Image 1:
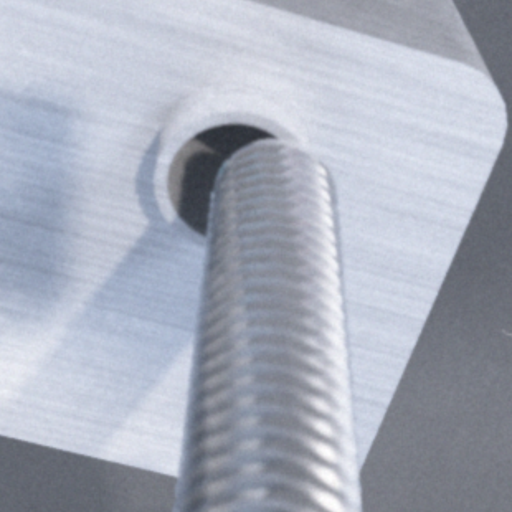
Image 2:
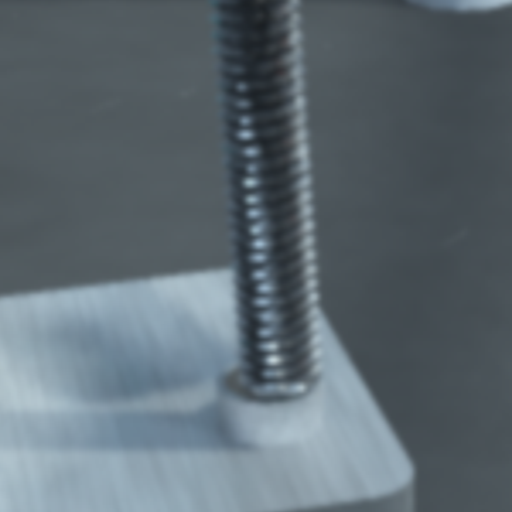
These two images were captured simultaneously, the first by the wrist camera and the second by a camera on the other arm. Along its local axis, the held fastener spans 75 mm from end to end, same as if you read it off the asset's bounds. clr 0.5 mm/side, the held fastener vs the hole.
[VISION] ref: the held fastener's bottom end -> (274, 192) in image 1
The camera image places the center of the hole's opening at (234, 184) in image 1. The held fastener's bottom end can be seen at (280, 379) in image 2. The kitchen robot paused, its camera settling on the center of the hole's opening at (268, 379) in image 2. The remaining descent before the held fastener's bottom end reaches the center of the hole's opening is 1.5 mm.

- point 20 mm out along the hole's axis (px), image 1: (233, 300)
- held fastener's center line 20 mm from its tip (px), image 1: (272, 311)
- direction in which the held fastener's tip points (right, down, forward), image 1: [0.02, -0.38, 0.93]
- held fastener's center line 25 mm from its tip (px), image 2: (269, 213)
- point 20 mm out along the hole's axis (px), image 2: (261, 251)
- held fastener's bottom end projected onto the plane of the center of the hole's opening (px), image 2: (281, 389)
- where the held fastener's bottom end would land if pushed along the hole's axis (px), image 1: (274, 184)
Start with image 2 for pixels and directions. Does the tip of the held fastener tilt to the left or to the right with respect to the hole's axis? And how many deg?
1° right
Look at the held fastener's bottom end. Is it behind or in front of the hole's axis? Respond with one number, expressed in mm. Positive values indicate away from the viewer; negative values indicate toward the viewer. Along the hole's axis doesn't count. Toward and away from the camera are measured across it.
-3.4
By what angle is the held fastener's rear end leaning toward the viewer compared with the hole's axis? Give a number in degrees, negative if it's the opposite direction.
-2
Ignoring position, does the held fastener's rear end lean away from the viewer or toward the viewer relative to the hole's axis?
away
